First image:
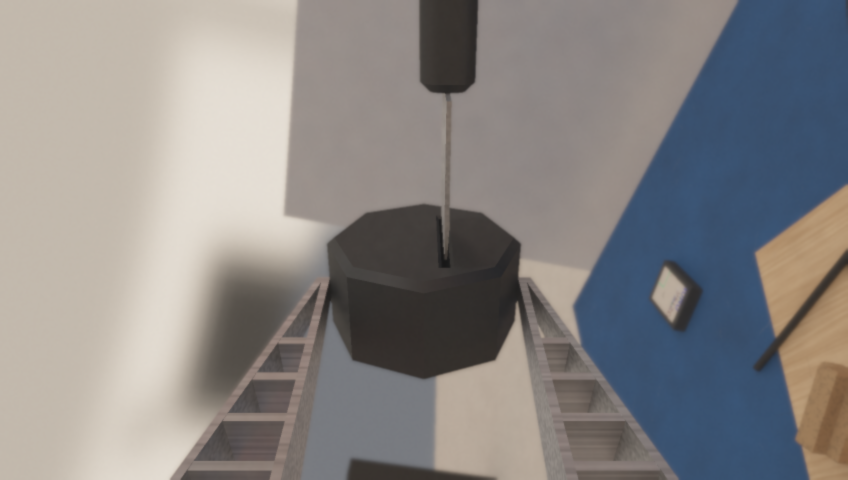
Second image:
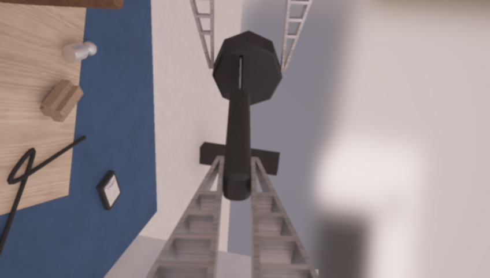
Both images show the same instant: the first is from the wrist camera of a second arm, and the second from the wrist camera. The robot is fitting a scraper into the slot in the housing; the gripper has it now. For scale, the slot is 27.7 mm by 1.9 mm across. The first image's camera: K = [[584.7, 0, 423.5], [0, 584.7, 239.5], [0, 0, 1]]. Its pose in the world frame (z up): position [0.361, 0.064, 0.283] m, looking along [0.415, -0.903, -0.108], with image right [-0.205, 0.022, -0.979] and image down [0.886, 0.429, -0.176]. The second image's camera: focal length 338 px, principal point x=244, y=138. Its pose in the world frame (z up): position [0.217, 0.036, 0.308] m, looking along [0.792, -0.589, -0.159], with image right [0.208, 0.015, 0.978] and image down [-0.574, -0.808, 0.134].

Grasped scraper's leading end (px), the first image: x=444, y=237
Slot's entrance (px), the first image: x=444, y=239
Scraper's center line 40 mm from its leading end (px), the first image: x=447, y=61
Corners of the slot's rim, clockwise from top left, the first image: x=438, y=216, x=446, y=216, x=450, y=266, x=441, y=266
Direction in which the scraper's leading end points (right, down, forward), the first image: [0.00, 0.90, 0.43]
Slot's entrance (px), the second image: x=240, y=75
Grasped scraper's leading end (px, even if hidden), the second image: x=240, y=73
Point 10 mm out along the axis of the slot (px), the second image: x=239, y=82
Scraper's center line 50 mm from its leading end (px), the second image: x=239, y=114
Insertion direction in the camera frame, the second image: [0.00, -0.59, 0.81]
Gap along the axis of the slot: 1.3 mm
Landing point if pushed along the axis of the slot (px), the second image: x=240, y=72
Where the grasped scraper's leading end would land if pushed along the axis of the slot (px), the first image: x=444, y=242

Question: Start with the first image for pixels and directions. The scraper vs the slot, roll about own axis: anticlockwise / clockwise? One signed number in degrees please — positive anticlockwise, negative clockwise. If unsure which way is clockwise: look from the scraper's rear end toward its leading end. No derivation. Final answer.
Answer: 0

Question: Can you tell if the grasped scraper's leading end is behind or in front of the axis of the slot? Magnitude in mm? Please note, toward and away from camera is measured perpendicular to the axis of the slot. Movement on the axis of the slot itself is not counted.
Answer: In front, 2.1 mm
